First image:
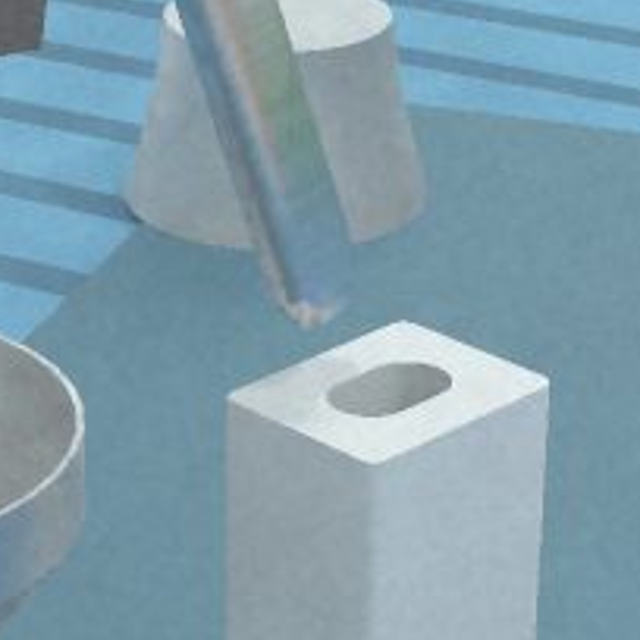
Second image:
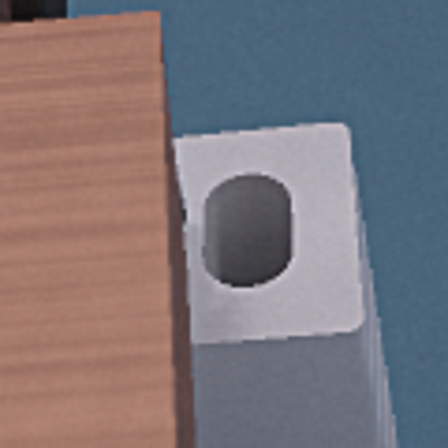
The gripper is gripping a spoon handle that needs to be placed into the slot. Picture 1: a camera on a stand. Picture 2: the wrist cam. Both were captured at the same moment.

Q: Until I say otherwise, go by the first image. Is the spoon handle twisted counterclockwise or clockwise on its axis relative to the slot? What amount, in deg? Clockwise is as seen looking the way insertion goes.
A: 8° counterclockwise
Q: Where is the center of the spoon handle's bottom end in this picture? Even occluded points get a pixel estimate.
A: (325, 314)
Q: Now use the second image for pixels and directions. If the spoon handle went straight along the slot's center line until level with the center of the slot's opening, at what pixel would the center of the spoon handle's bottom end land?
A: (179, 256)
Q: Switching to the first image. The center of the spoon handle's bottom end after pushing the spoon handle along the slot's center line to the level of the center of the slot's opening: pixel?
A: (323, 376)
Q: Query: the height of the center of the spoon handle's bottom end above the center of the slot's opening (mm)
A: 8
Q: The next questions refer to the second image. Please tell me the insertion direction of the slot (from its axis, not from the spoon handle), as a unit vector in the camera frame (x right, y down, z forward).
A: [0.18, 0.81, 0.56]
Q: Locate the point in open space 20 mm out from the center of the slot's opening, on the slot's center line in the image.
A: (219, 94)
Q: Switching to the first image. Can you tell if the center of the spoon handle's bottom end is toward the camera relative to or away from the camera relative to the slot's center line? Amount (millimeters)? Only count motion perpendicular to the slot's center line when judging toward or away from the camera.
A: 3 mm away
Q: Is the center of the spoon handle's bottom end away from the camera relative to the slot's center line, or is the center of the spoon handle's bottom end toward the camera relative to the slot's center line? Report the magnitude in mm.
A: 3 mm away
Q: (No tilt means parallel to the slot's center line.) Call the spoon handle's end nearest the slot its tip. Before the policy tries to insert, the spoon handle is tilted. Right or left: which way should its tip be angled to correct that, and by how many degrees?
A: Left, 18 degrees
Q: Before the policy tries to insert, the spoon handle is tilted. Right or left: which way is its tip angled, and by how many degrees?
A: Right, 18 degrees
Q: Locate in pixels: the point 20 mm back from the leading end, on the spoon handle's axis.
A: (273, 149)
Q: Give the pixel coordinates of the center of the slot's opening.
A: (389, 388)
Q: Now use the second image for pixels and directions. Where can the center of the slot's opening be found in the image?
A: (247, 228)
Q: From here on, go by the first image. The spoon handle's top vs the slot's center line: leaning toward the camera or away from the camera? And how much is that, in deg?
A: 6° away
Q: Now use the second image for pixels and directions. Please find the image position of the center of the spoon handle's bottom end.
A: (167, 206)
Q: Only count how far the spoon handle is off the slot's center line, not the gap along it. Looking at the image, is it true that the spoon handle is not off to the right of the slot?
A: Yes
